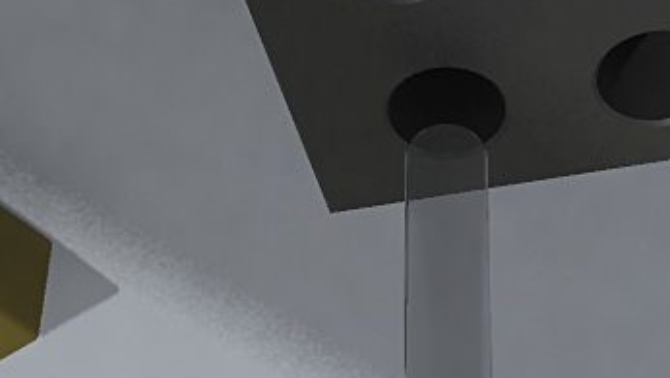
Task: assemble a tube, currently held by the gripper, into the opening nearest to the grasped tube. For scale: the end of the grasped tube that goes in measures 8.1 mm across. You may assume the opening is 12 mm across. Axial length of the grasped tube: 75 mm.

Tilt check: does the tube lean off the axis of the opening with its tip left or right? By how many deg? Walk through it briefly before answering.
Tip at [446, 151]
20 mm back along its center line: [447, 305]
If it were straight, that would be at [447, 309]
The difference has a component of 0.1 px left
At about 10.89 px/mm, that's 0.1 / 10.89 = 0.0 mm
Its back end leans asin(0.0 / 20) = 0° that way
Final answer: 0°

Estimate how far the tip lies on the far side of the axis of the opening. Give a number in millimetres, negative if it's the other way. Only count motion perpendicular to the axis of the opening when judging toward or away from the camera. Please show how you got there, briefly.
Tip at [446, 151], opening at [446, 114]
Gap along the axis ≈ 7.0 mm
Pushed straight in, it lands at [445, 100]
Its miss has a component of 14.2 px closer to the camera
Scale that way ≈ 7.27 px/mm
Offset = 14.2 / 7.27 = 2.0 mm
Final answer: -2.0
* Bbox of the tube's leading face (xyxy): [409, 123, 483, 177]
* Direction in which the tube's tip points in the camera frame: [0.00, -0.81, 0.58]
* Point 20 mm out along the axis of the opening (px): [447, 265]
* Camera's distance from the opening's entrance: 18.8 cm
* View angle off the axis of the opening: 44°
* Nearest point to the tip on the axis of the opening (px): [447, 165]
